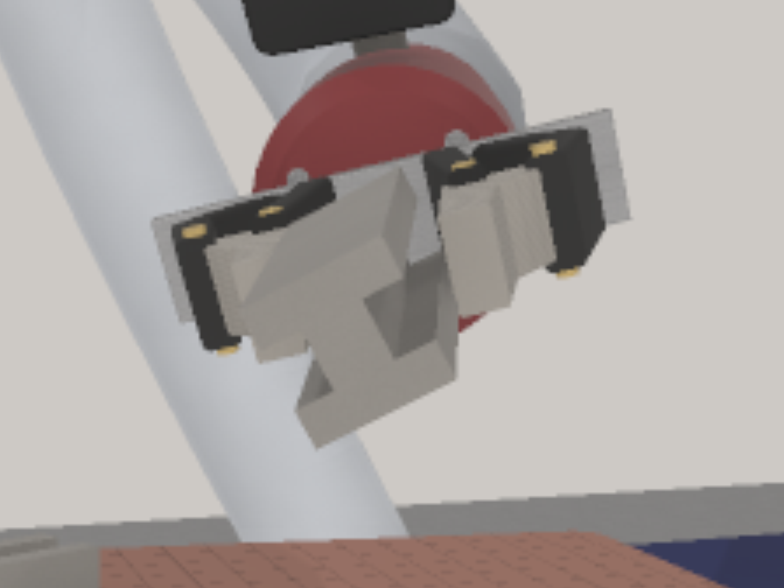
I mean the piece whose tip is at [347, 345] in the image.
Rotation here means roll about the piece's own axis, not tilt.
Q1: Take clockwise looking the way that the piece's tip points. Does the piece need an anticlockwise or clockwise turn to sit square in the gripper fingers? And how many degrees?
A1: 14° anticlockwise

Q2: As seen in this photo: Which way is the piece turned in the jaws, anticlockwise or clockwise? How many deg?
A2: 14° anticlockwise

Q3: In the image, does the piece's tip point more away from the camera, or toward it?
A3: toward

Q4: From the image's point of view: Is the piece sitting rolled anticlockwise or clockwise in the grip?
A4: anticlockwise
